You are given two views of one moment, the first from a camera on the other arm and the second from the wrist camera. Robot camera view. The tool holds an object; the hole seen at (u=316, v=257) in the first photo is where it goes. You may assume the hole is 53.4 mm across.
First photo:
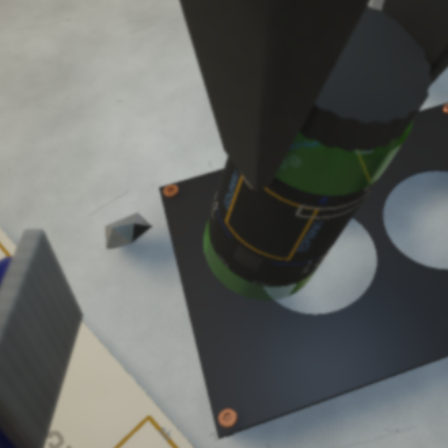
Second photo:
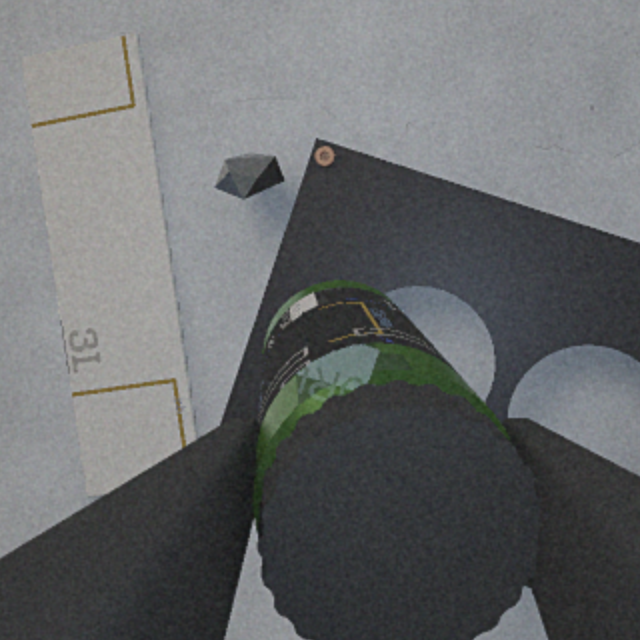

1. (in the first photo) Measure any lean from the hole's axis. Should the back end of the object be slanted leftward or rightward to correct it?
It should be slanted leftward.
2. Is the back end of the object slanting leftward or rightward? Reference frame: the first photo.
It slants rightward.
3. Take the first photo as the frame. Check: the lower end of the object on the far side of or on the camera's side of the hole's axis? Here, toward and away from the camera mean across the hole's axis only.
camera's side
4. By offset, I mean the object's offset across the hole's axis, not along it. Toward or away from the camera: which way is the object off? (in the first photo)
Toward the camera
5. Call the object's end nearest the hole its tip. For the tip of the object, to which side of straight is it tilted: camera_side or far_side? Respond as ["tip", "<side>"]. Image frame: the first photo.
["tip", "far_side"]
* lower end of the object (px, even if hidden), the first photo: (261, 247)
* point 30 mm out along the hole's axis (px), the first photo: (313, 221)
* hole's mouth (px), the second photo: (416, 363)
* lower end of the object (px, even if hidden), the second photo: (339, 353)
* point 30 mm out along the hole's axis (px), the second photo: (412, 369)
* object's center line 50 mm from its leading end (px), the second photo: (358, 408)
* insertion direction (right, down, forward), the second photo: [0.13, -0.03, 0.99]
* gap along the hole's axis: 28.0 mm
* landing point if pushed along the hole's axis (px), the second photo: (351, 349)
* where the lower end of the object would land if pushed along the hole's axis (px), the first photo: (268, 279)
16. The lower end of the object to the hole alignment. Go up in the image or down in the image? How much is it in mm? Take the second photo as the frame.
down, 4.6 mm
